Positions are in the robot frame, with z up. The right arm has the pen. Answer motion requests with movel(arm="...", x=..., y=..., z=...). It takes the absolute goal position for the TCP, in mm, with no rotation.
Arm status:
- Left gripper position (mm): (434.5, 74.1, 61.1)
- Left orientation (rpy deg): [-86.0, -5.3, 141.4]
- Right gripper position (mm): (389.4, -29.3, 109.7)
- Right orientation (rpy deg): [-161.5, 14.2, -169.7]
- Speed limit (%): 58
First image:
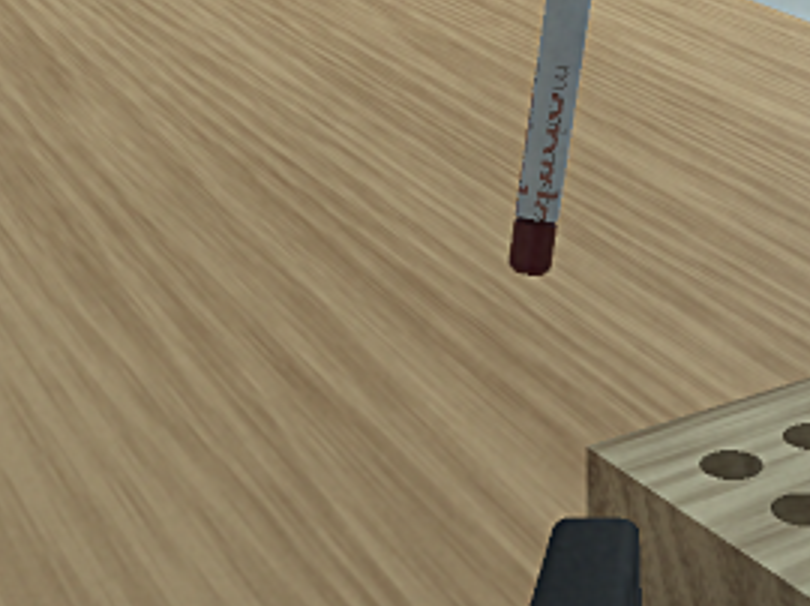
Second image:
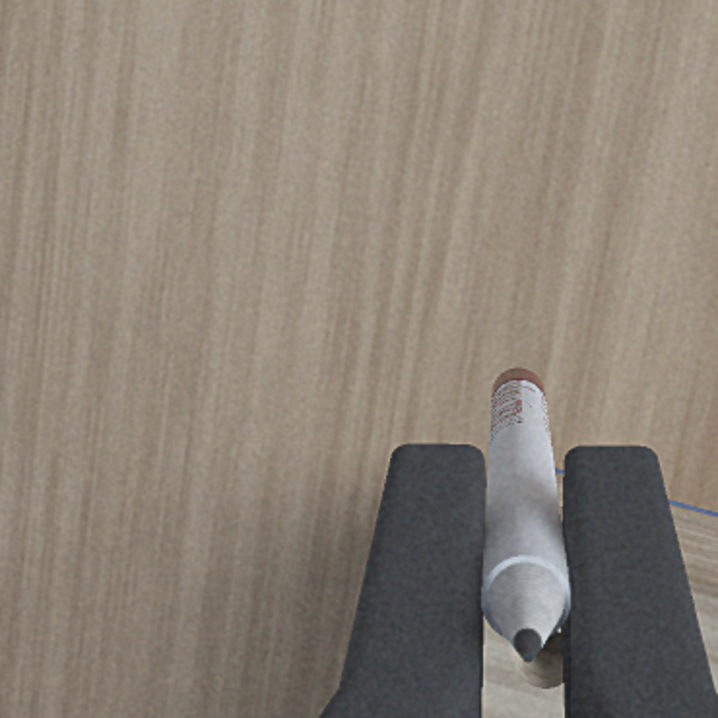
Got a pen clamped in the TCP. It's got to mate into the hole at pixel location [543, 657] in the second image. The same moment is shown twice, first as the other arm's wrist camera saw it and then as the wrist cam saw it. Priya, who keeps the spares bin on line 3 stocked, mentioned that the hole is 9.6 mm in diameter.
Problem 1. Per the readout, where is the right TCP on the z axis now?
109.7
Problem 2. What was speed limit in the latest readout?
58%
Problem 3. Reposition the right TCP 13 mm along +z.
movel(arm="right", x=389.4, y=-29.3, z=122.7)
